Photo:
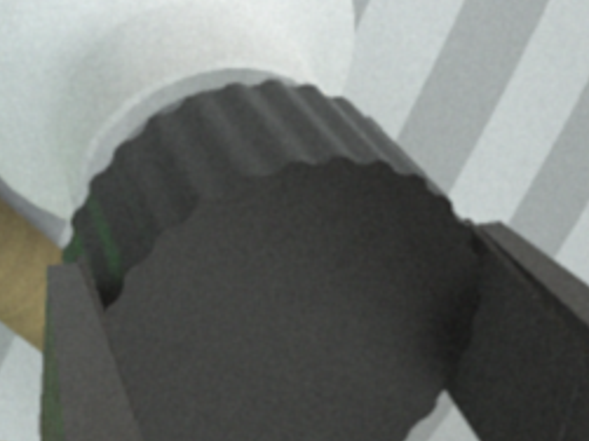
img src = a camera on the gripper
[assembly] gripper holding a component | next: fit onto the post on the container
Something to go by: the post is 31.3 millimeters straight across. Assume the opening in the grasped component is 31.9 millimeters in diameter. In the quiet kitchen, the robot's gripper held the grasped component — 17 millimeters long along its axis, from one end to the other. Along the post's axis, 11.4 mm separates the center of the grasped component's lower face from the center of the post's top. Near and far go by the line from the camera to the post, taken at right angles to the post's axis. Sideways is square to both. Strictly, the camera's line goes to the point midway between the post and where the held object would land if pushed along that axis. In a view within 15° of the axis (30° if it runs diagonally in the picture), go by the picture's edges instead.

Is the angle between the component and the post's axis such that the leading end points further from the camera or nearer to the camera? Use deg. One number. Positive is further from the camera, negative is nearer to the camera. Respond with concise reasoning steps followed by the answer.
If it were straight, the component would be seen about 43° from end-on
It's seen about 35° from end-on
Its back end leans 43 - 35 = 8° nearer to the camera, so its leading end points further from the camera
Answer: +8
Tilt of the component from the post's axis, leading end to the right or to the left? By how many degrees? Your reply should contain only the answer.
5° left
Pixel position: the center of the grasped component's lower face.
(241,253)
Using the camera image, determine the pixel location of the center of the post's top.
(214,188)
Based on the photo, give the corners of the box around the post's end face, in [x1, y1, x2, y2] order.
[80, 68, 342, 293]
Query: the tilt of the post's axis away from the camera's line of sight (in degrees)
40
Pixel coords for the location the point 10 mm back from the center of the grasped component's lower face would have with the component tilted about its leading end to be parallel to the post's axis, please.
(266,320)
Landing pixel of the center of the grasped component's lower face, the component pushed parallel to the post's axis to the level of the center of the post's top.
(215,187)
